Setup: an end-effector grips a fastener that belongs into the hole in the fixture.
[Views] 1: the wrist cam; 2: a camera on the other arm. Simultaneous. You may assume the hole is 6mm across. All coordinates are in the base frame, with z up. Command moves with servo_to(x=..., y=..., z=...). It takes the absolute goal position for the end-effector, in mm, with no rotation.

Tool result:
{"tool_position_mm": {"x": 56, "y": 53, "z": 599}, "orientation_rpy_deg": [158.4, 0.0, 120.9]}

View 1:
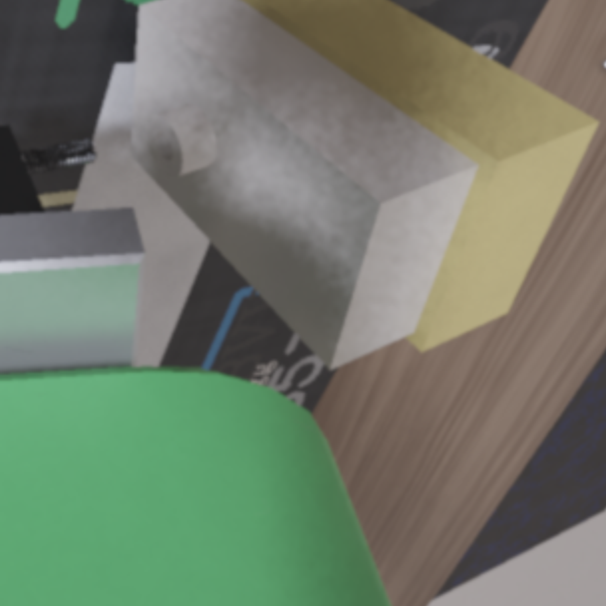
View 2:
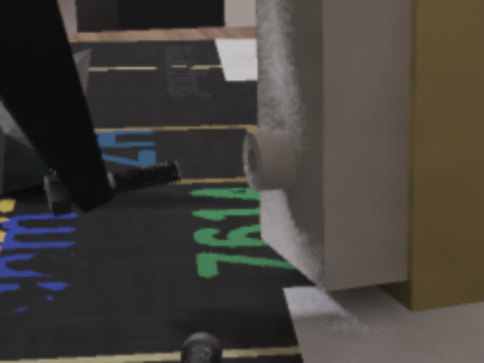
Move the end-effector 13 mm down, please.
servo_to(x=56, y=53, z=586)

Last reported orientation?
[158.4, 0.0, 120.9]
